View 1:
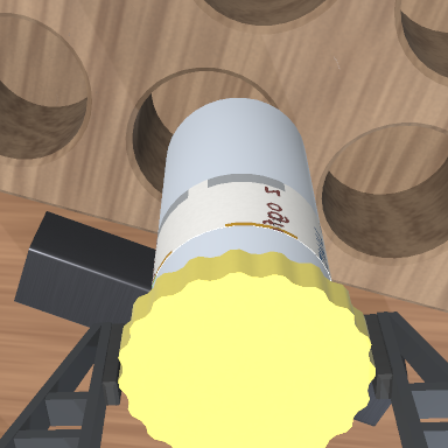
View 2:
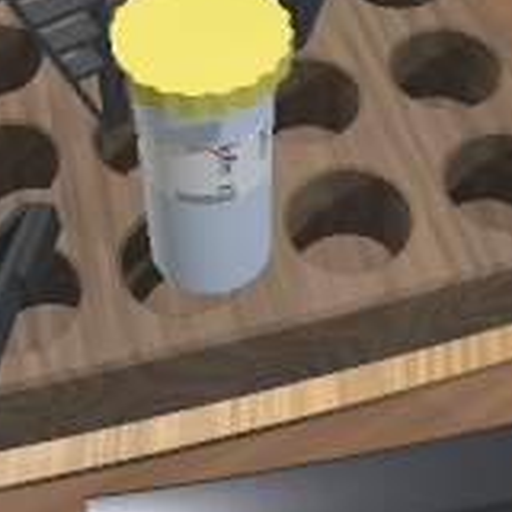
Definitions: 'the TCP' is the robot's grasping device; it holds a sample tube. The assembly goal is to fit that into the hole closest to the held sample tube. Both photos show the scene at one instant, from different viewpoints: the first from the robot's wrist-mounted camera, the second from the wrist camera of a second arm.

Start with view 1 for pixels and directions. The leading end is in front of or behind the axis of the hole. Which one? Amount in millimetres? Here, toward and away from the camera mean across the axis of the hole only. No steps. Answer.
behind, 1.5 mm
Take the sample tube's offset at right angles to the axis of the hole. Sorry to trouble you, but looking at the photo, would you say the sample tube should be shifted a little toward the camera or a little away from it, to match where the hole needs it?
toward
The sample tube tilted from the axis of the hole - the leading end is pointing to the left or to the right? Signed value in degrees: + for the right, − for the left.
-4
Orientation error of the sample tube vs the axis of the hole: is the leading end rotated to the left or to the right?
left
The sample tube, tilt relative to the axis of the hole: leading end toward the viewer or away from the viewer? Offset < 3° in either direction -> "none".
none
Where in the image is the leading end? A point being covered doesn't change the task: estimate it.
(235,161)
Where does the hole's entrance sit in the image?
(205,146)
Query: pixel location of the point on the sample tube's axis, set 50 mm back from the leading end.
(240,299)
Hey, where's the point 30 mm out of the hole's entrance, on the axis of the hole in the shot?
(191,217)
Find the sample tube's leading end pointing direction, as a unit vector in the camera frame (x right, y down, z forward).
[0.09, -0.57, 0.82]
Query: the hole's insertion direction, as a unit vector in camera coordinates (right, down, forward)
[0.16, -0.58, 0.80]
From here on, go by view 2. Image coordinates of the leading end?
(210,246)
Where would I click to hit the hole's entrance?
(184,256)
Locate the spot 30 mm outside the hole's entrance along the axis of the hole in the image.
(168,181)
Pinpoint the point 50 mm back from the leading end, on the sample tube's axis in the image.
(203,101)
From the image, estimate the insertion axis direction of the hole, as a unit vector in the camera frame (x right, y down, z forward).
[0.06, 0.63, 0.78]
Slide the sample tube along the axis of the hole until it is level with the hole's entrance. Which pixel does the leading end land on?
(211,251)
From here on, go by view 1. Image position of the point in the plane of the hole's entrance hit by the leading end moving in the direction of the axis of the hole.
(235,156)
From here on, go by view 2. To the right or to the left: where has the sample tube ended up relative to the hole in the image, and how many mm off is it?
To the right, 6.8 mm
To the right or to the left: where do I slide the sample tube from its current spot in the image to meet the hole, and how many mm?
To the left, 6.8 mm
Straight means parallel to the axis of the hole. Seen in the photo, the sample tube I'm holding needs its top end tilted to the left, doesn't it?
Yes
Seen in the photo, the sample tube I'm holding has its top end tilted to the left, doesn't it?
No
